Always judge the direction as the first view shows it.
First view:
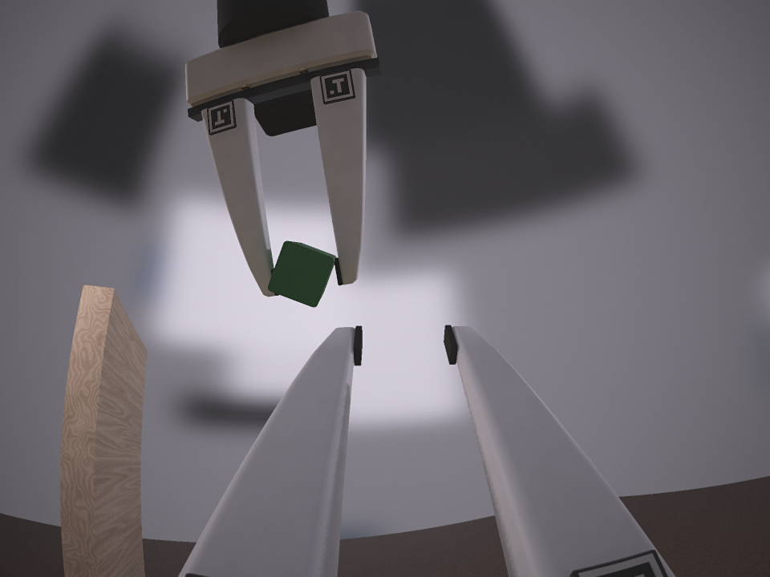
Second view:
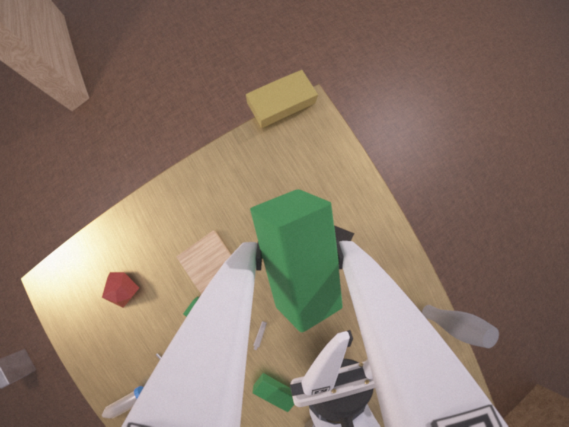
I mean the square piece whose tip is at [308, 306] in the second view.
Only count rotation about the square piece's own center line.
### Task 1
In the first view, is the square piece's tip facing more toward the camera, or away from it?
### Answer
toward
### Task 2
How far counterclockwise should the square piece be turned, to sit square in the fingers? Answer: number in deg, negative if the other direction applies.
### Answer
+30.5
